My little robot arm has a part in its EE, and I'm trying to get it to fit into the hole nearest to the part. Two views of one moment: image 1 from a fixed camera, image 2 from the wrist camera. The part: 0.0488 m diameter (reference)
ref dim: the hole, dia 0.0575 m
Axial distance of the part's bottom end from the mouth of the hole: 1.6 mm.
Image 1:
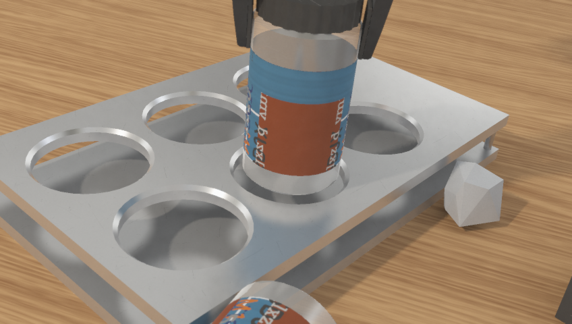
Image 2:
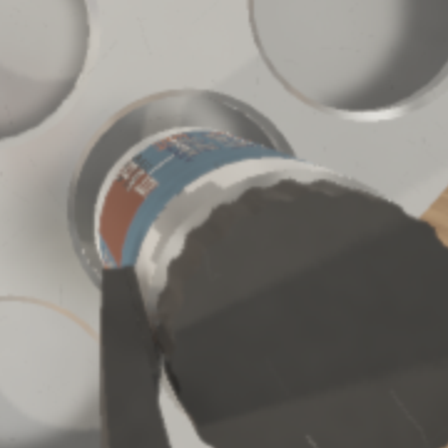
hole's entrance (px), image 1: (289, 168)
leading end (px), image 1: (290, 169)
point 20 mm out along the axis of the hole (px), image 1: (293, 134)
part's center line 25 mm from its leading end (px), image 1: (295, 126)
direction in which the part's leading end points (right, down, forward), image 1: [-0.10, 0.84, 0.54]
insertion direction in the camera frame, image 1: [-0.10, 0.84, 0.54]
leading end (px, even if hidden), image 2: (189, 221)
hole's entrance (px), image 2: (187, 208)
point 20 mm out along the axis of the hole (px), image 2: (205, 224)
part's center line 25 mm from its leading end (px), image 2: (213, 243)
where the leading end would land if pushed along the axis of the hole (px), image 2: (188, 220)
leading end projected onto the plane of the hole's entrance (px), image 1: (290, 172)
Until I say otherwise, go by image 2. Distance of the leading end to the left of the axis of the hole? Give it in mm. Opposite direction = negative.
-0.3
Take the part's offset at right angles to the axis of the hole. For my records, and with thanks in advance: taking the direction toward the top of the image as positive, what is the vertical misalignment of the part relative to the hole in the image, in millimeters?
-3.1 mm
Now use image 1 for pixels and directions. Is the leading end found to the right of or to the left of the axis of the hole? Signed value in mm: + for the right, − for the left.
0.4
